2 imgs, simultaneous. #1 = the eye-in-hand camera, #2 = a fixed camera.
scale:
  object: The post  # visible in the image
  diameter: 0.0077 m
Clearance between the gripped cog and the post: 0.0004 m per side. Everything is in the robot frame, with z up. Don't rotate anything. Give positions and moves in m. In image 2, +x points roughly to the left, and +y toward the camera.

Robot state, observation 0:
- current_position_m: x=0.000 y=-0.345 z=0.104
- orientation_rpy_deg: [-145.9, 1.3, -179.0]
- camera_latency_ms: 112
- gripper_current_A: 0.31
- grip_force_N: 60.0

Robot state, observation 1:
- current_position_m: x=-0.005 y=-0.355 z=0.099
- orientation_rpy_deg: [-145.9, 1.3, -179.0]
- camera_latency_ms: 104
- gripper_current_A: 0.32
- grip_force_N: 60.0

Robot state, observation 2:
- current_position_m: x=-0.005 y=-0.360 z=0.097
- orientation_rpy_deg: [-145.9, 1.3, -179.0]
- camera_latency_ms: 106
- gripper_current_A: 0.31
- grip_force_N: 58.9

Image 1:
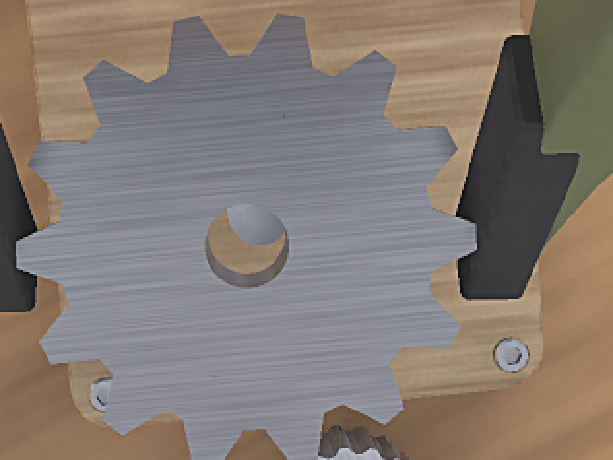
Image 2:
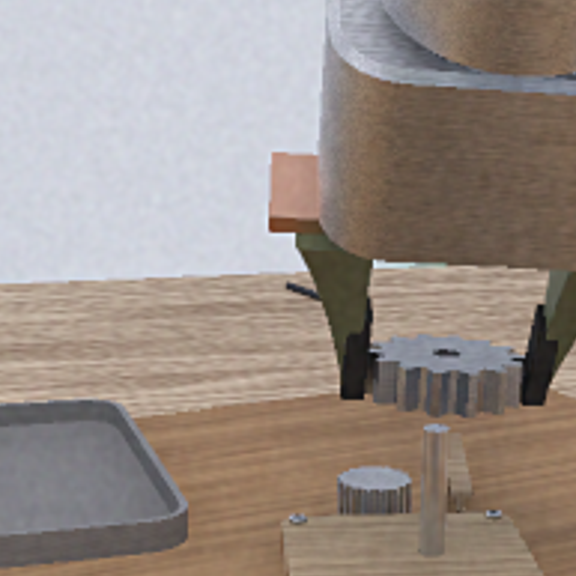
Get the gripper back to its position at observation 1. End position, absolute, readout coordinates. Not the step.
x=-0.005 y=-0.355 z=0.099
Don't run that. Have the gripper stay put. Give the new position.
x=-0.005 y=-0.360 z=0.097
